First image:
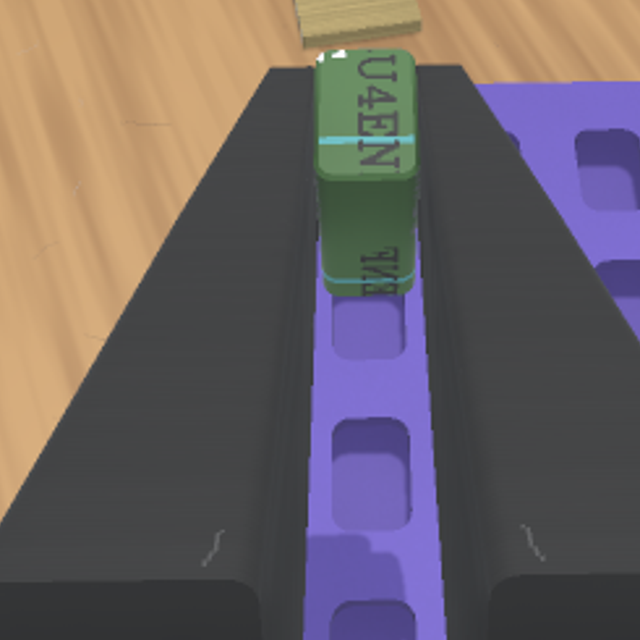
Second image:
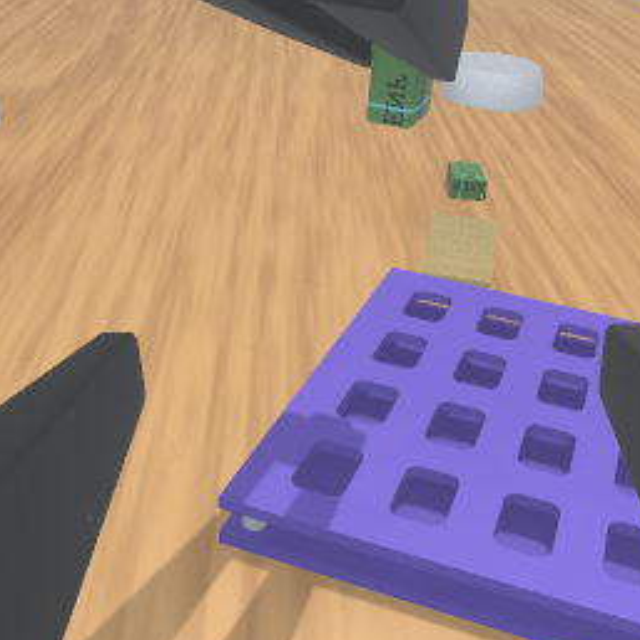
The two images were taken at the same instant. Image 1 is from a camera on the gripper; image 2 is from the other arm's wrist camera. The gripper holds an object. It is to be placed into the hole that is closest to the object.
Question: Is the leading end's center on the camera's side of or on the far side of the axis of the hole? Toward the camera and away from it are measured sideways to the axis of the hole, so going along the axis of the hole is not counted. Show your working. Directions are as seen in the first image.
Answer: The first image: leading end at (368, 234), hole at (371, 472)
The second image: leading end at (398, 116), hole at (368, 402)
Let g be the gap along the axis, d the offset away from the first image's camera, and s the offset to the right in the first image
s ≈ 0.1 mm
In the first image it looks 23.2 mm out along the axis: 0.36 g + 0.93 d = 23.2
In the second image it looks 54.8 mm out along the axis: 0.83 g + 0.55 d - 0.15 s = 54.8
Solving: g = 66.6 mm, d = -0.8 mm
So: Camera's side
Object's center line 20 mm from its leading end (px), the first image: (366, 112)
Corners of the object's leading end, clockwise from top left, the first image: (327, 179), (406, 177), (411, 293), (327, 294)
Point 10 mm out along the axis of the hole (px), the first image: (370, 445)
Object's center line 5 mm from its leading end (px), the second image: (401, 89)
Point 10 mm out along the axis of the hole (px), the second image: (372, 366)
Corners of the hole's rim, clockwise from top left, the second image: (356, 378), (402, 389), (380, 428), (332, 415)
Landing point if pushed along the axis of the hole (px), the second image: (367, 404)
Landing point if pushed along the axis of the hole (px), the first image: (372, 479)
